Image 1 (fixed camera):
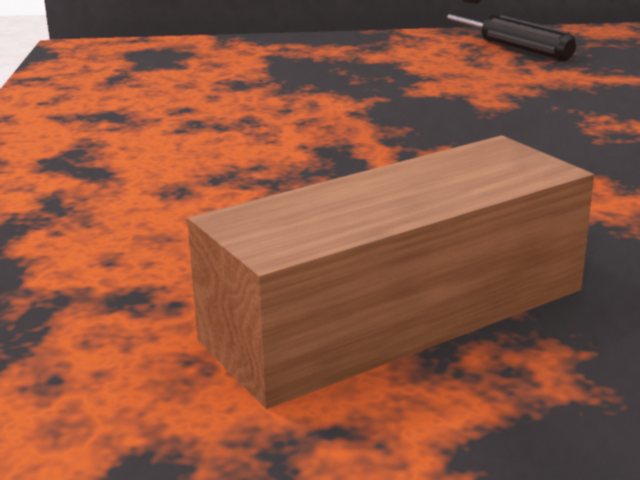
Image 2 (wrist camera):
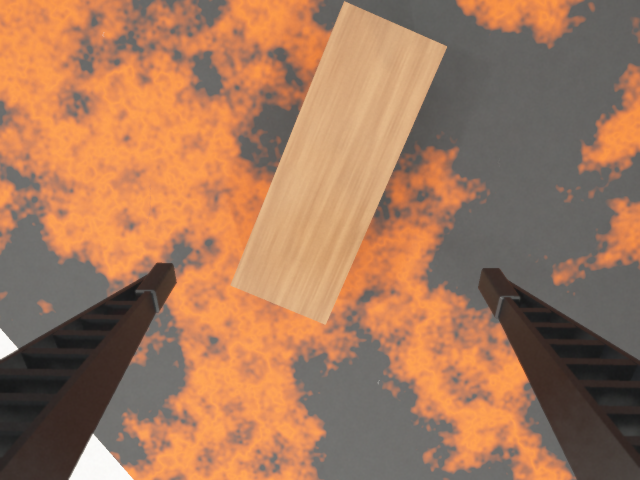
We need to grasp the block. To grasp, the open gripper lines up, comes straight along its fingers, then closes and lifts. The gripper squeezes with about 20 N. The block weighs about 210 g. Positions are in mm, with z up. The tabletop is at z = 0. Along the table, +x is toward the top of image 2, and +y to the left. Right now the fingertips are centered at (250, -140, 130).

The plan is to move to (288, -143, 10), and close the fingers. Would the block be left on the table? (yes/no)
no

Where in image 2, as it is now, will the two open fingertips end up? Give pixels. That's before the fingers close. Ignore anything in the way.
(256, 163) and (410, 165)
